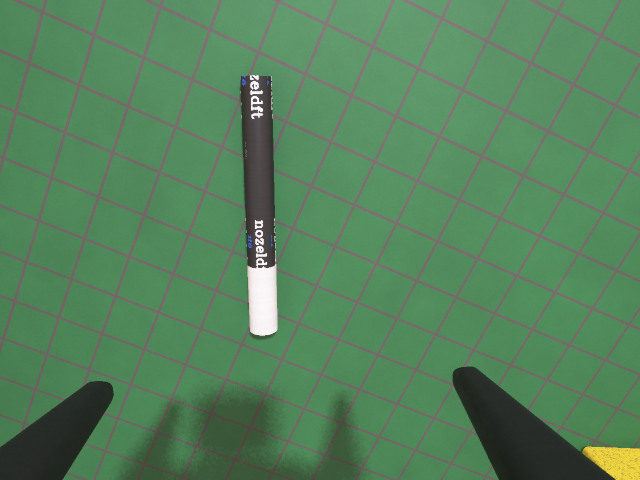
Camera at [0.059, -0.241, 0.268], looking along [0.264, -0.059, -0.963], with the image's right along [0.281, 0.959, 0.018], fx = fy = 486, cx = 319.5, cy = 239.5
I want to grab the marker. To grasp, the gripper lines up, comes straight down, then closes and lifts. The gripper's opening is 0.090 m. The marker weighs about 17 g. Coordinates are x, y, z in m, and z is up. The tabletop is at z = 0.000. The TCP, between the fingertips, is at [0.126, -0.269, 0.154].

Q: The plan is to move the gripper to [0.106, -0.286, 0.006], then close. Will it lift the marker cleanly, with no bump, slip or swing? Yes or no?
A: Yes

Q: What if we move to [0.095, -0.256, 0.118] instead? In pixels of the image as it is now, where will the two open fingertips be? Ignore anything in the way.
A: [155, 232] and [437, 222]

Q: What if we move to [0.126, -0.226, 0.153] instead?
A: [266, 347] and [608, 334]

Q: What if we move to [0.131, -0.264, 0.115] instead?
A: [176, 334] and [436, 324]

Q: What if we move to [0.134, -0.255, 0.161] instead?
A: [165, 417] and [519, 403]
